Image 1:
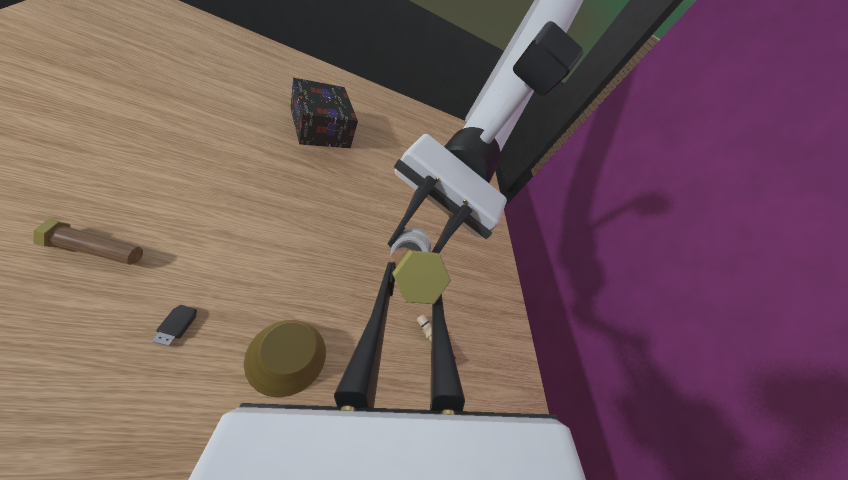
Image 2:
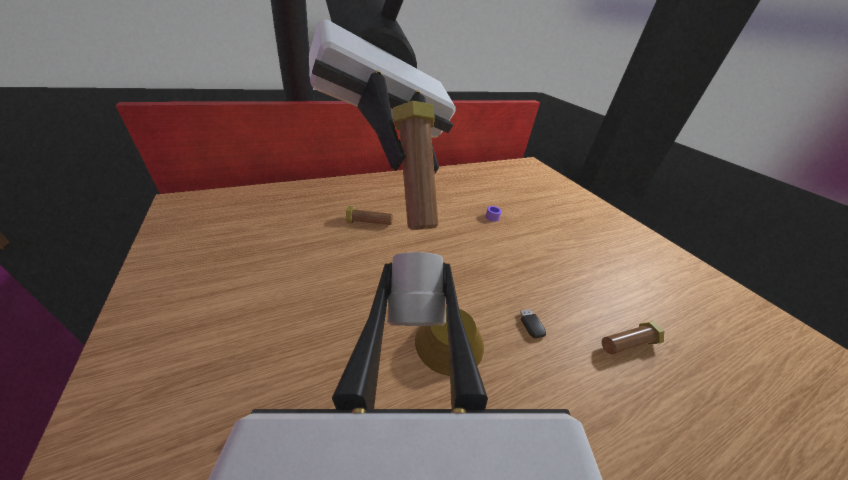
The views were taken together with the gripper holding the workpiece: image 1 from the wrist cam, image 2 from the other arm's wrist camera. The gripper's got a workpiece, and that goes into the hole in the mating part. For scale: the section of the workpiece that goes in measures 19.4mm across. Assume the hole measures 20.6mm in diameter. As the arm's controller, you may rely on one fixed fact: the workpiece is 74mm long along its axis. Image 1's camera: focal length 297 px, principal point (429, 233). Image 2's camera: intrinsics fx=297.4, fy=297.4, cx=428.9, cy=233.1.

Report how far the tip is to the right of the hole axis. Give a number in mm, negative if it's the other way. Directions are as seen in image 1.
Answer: -3
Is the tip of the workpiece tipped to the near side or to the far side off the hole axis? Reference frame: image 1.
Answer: Far side
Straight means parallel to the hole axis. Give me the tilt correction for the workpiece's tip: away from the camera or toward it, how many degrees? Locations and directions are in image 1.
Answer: Toward the camera, 13°
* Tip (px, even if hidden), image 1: (402, 260)
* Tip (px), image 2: (423, 229)
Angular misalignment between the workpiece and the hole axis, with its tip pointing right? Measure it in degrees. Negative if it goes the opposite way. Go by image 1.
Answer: -10
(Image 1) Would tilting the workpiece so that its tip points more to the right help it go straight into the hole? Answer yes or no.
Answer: yes
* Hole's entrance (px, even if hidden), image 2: (417, 257)
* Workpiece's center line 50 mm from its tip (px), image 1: (414, 270)
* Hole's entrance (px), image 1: (409, 255)
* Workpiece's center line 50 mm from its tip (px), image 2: (416, 149)
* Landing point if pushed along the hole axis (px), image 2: (423, 258)
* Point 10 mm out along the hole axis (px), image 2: (417, 241)
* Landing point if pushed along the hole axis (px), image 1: (405, 254)
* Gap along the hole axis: 18 mm
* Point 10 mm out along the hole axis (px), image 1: (408, 258)
